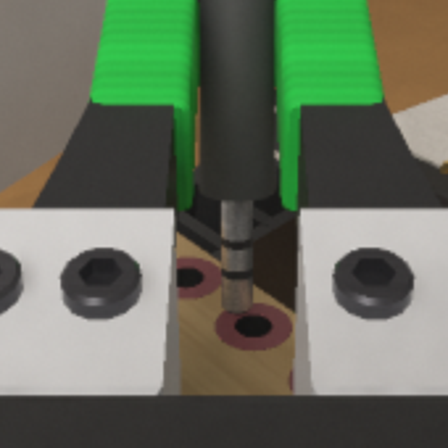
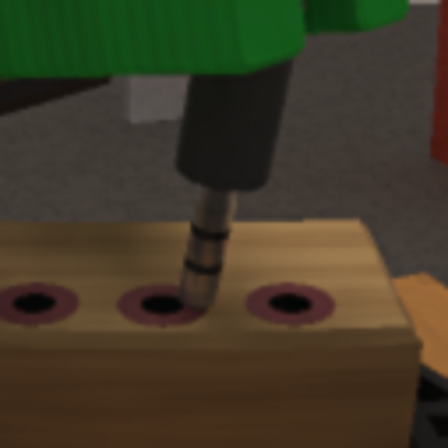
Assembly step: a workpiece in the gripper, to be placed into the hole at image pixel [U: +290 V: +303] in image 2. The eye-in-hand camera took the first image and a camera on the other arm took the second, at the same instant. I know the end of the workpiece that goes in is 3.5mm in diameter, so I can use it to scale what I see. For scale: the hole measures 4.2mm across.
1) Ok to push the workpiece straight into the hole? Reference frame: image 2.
No. Tilt the workpiece's tail end 9° left and 6° away from the camera, pivoting on its tip. Move the workpiece 9 mm right and 1 mm away from the camera. Then slide it straight in.
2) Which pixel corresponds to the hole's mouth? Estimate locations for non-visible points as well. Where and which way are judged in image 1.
(186, 277)
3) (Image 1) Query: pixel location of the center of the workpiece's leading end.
(237, 309)
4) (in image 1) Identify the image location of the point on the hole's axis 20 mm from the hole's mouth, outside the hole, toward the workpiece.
(183, 123)
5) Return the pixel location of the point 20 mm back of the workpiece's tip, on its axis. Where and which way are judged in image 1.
(237, 135)
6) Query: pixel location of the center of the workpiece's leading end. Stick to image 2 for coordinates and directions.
(195, 302)
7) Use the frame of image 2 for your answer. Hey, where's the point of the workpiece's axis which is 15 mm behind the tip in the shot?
(224, 158)
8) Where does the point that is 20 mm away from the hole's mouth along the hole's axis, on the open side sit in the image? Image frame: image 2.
(301, 97)
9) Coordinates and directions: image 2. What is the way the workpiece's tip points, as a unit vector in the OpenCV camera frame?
[-0.14, 0.92, 0.36]
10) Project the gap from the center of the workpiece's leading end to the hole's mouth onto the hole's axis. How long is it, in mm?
0 mm
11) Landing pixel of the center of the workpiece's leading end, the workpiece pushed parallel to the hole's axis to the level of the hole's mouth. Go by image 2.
(195, 306)
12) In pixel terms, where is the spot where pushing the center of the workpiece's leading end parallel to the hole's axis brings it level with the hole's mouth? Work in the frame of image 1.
(237, 312)
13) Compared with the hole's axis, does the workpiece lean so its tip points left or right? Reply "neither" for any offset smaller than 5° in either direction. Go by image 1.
neither
